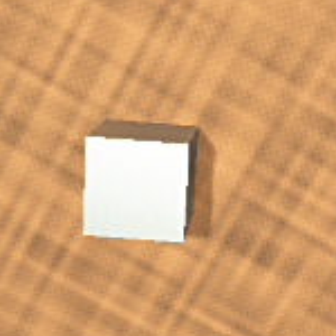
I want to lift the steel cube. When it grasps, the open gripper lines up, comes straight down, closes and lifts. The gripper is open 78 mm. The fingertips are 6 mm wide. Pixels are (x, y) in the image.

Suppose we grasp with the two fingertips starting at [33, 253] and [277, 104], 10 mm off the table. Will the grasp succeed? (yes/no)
yes
